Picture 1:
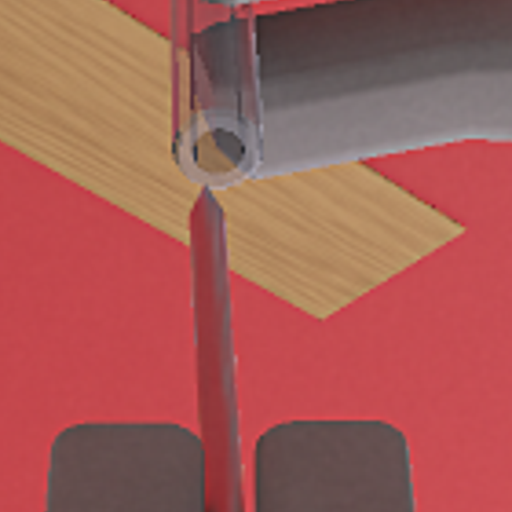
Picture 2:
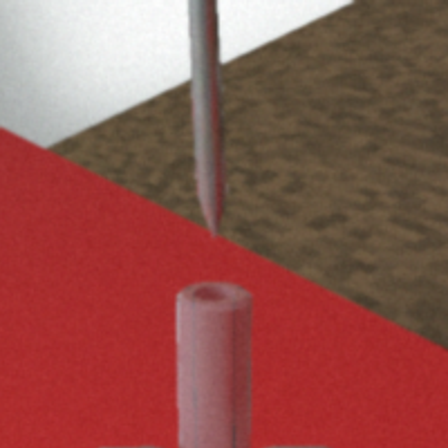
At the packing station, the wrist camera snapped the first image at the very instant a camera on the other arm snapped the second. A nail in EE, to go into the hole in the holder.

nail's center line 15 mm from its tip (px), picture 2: x=204, y=37
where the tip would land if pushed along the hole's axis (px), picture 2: x=214, y=289

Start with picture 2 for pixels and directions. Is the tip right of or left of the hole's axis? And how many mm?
0.0 mm
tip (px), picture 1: x=205, y=186
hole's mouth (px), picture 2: x=214, y=293
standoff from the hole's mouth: 4.2 mm

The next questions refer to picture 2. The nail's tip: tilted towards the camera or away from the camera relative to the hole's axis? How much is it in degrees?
away, 0.4°

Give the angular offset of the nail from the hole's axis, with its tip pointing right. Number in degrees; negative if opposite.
2.6
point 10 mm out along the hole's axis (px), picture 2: x=213, y=166
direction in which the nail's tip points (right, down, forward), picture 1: [-0.04, -0.67, 0.74]
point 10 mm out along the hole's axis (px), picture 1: x=222, y=235

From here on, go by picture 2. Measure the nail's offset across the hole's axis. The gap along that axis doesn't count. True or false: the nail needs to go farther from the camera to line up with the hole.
False

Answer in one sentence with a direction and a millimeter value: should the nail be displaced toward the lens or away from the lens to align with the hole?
It should be displaced 0.9 mm toward the lens.
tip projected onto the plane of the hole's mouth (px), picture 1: x=203, y=152
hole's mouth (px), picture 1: x=218, y=151
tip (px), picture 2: x=214, y=237
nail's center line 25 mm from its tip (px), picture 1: x=219, y=441

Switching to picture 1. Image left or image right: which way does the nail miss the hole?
Image left

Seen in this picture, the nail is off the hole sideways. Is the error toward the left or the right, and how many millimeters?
Toward the left, 0.9 mm
